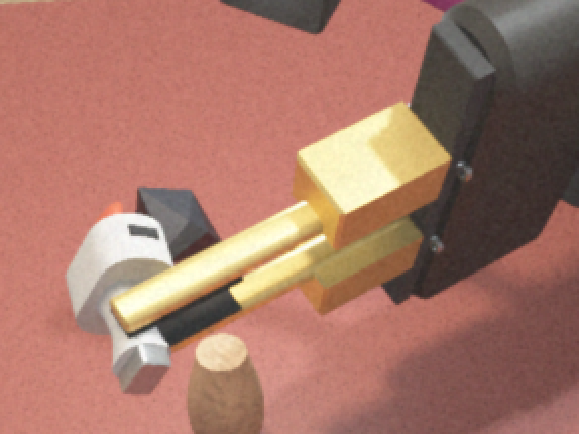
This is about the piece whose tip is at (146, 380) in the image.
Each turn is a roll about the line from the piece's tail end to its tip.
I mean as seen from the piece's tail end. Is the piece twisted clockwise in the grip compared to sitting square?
No

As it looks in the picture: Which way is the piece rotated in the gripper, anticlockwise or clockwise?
Clockwise

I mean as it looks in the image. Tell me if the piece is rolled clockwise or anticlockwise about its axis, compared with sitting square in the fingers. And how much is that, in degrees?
29° clockwise
